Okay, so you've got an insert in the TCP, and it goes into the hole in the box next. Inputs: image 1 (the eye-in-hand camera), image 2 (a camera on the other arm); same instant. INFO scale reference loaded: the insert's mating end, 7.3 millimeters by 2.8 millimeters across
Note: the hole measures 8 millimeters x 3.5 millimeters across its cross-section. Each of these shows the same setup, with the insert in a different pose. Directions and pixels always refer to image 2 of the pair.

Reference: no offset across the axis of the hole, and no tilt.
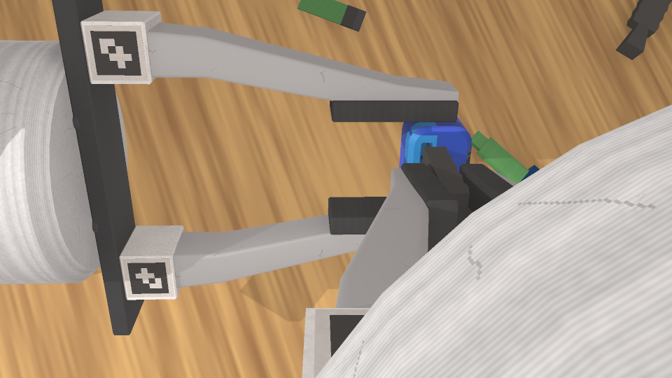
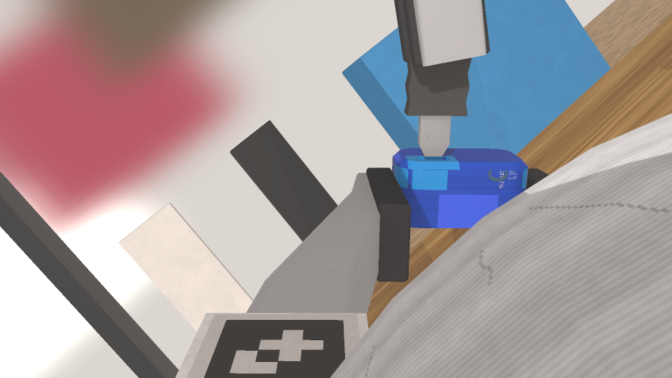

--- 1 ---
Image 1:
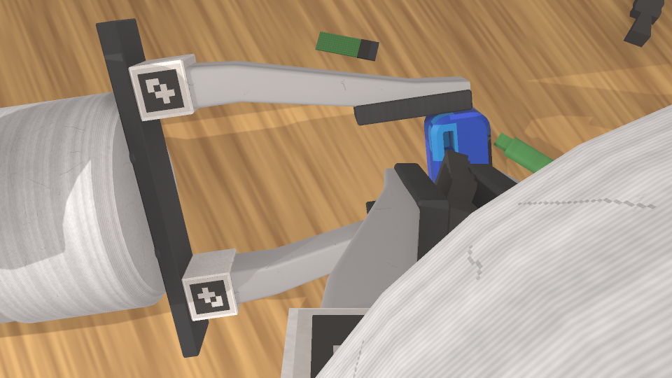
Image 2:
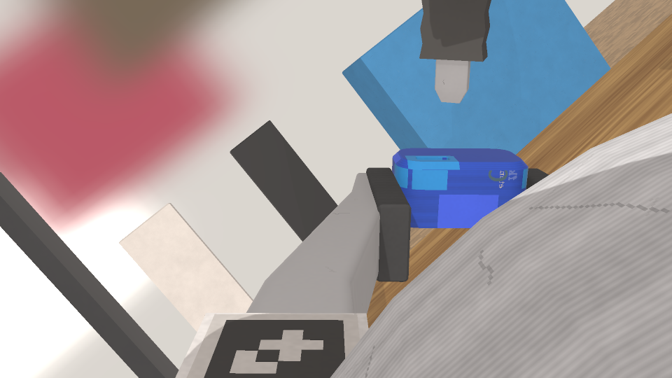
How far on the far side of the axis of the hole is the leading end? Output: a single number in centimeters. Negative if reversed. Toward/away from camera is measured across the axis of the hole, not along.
-0.3
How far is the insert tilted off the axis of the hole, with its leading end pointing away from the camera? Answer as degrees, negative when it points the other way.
+8
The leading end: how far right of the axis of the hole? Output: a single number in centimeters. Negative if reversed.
+0.3
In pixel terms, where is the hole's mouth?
[432, 158]
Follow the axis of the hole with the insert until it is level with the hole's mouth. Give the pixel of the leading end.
[447, 161]
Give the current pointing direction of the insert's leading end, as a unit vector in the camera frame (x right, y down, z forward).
[0.03, 0.92, 0.40]

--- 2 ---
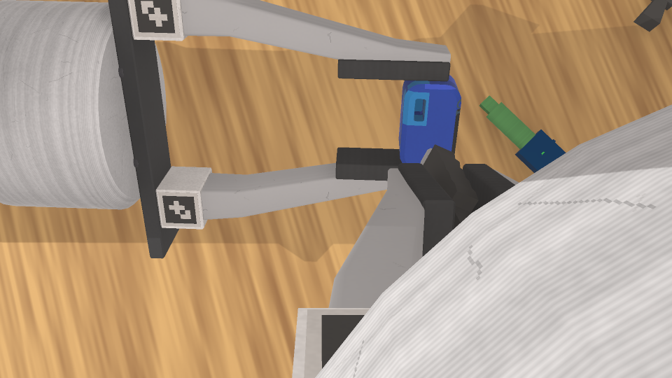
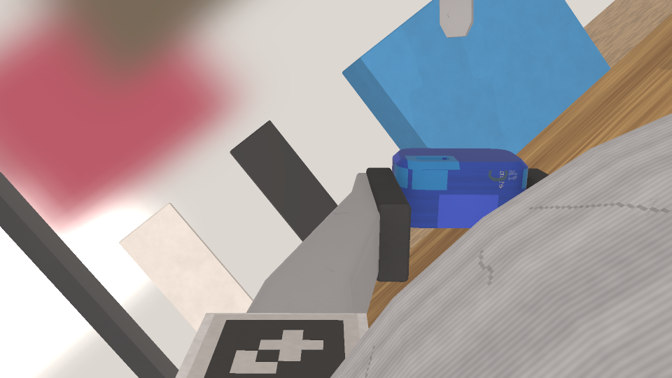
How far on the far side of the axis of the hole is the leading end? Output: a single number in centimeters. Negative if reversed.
+0.2
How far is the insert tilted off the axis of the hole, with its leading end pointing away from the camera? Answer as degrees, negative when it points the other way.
-5
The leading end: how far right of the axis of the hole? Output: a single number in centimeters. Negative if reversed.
+0.4
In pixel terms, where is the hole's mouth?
[432, 158]
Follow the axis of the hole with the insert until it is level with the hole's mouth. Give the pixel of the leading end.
[449, 157]
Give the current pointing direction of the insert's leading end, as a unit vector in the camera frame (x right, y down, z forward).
[0.04, 0.98, 0.18]

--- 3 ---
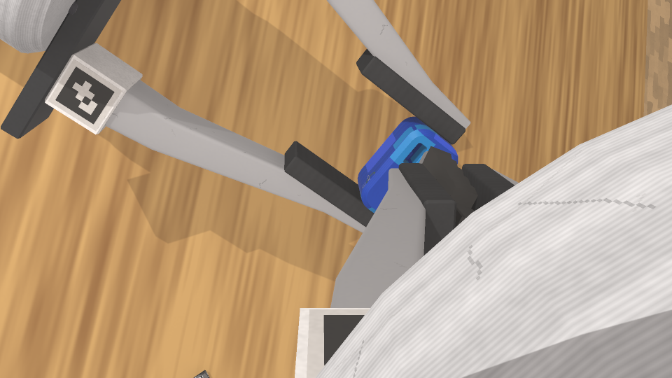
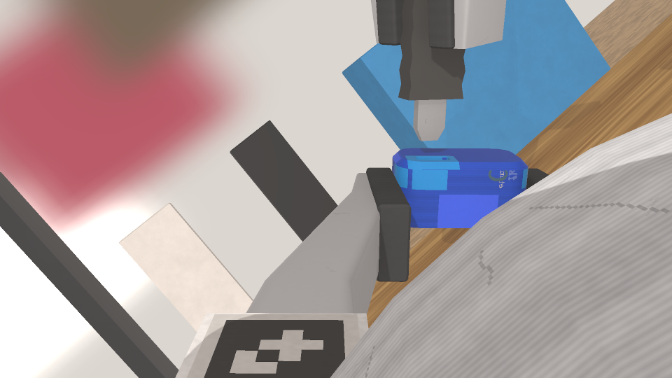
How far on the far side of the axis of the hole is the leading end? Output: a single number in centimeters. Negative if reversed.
+0.1
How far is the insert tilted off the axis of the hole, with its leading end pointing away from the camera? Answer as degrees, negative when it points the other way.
0
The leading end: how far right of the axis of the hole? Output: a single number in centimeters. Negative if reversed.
-0.1
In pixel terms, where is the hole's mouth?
[432, 158]
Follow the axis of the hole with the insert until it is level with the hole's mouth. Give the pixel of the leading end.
[427, 156]
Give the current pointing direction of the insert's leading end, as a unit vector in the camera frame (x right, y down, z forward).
[-0.01, 0.96, 0.27]

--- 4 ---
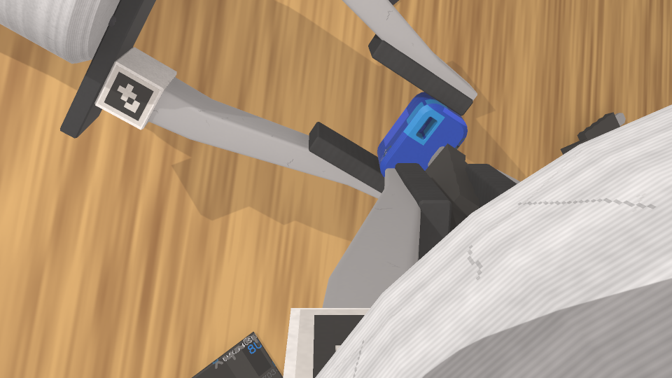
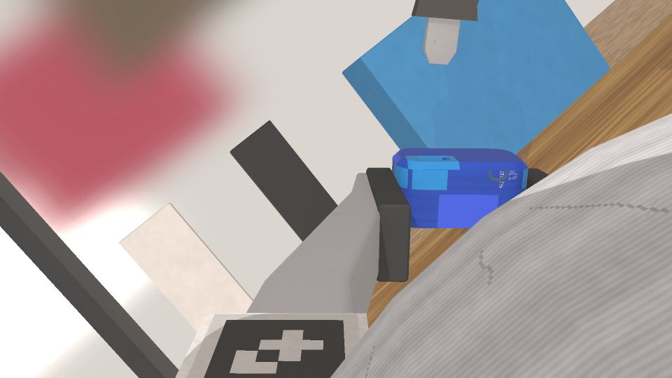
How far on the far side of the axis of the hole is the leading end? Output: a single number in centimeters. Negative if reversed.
0.0
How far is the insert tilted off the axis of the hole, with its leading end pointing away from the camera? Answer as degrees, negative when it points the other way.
+2
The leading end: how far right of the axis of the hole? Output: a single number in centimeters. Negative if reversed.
0.0
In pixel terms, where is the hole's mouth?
[432, 158]
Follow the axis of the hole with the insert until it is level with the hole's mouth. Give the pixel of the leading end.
[432, 158]
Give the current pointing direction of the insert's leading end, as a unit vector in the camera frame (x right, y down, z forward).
[-0.08, 0.95, 0.31]
